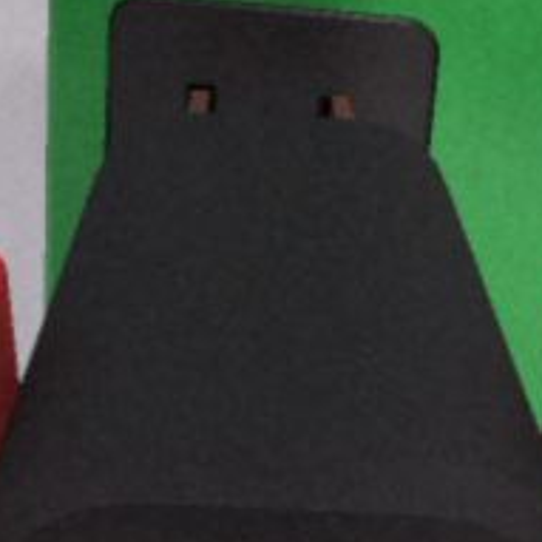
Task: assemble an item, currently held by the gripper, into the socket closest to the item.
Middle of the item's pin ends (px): x=268, y=124
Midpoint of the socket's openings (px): x=265, y=129
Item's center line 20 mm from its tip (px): x=270, y=240
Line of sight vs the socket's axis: 27°
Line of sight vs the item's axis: 24°
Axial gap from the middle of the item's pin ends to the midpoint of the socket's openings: 0.003 m
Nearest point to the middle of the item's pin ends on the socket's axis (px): x=262, y=145
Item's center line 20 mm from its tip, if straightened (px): x=243, y=249
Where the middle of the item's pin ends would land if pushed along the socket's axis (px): x=272, y=108

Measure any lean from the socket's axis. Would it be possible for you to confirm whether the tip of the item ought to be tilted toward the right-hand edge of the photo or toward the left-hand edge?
It ought to be tilted toward the right-hand edge.

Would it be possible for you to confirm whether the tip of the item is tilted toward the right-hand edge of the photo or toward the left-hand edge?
It is tilted toward the left-hand edge.

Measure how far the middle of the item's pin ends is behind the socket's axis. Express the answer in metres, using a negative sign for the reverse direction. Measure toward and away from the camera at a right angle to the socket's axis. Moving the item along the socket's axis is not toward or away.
-0.002

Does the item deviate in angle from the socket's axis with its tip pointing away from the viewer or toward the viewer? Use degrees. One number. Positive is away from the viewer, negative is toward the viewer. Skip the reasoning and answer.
+3
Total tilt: 6°
